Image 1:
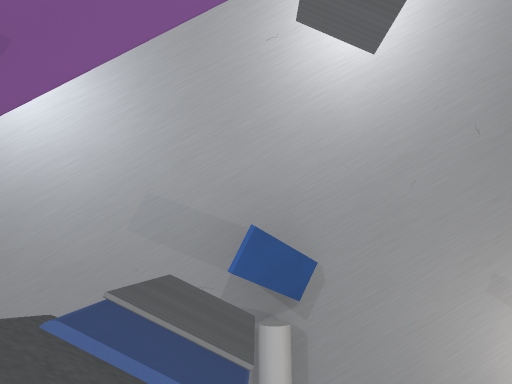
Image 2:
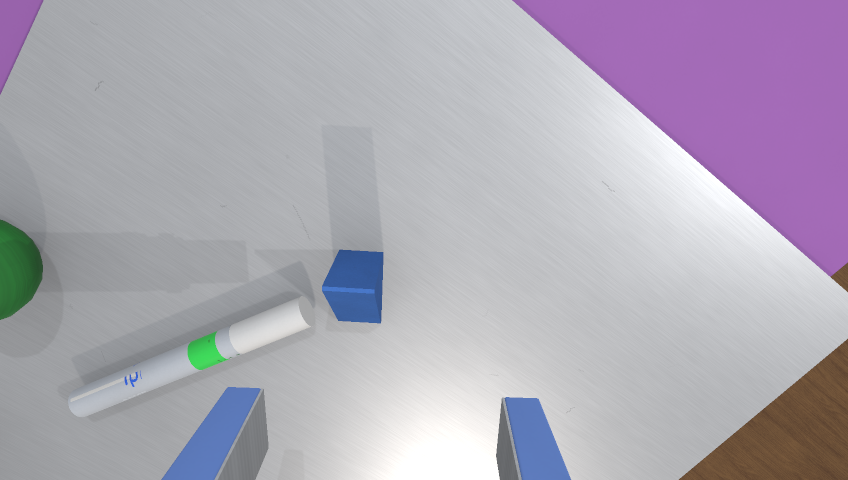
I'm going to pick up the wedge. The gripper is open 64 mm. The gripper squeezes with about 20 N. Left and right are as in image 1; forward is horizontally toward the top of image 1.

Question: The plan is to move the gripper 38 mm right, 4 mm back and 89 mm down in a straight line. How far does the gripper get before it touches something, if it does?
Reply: All the way
